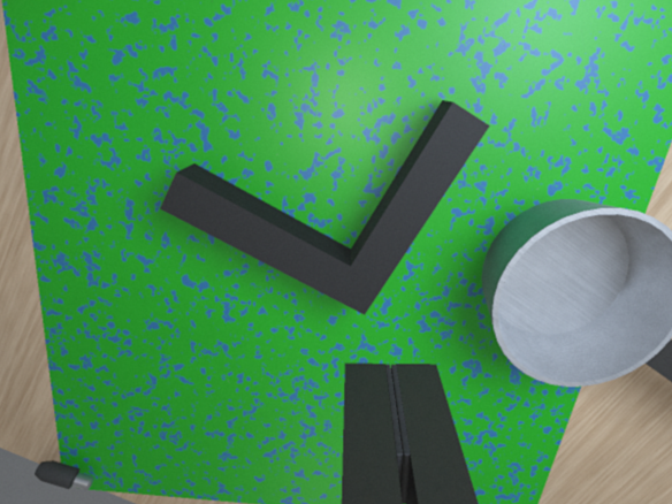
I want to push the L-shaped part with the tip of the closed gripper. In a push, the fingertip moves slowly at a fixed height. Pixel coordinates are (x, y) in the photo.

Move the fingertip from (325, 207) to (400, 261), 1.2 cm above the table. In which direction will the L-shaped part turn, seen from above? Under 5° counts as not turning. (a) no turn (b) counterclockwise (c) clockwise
a
